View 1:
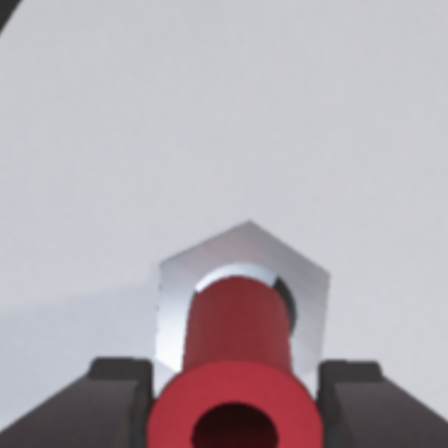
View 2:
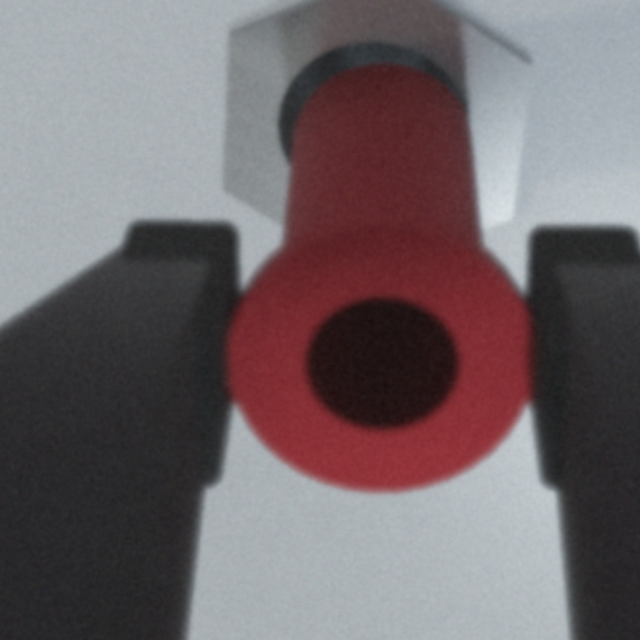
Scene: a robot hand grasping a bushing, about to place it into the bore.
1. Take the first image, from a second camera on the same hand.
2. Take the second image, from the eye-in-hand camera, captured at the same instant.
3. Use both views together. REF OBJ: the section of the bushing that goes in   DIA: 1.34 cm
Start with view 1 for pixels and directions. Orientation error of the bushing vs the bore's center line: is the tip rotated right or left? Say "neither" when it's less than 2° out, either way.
right

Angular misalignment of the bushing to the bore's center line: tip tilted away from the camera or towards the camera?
towards

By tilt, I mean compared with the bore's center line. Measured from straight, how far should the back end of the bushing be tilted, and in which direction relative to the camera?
4°, toward the camera

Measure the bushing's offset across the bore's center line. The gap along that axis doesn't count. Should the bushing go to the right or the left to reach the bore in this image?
The right

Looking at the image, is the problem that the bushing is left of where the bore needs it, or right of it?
It's left of it.

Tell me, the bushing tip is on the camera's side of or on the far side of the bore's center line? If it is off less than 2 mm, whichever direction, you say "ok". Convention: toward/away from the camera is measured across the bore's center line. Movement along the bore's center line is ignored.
ok

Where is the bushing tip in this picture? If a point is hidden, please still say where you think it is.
(237, 322)

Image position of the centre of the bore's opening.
(242, 316)

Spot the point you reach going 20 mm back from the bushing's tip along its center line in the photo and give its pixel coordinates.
(235, 390)

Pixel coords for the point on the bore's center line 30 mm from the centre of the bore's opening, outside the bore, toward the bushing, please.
(257, 404)

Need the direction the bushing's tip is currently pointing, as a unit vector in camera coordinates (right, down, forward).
[-0.01, -0.41, 0.91]

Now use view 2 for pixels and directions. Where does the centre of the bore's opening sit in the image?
(373, 130)

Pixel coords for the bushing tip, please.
(383, 147)

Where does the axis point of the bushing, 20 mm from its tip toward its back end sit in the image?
(382, 272)

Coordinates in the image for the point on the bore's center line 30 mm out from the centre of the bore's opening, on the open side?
(344, 355)

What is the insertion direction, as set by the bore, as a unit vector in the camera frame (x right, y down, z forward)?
[0.03, -0.50, 0.87]

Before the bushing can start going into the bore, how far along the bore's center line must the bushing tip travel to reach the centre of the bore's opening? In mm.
3 mm

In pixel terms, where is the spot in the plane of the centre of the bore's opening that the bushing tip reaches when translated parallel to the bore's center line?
(385, 130)

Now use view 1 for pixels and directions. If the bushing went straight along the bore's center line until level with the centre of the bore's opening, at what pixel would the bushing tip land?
(236, 316)

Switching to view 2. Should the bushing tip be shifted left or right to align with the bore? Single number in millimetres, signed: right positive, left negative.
-1

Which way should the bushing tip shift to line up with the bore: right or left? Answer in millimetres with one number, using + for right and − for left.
-1
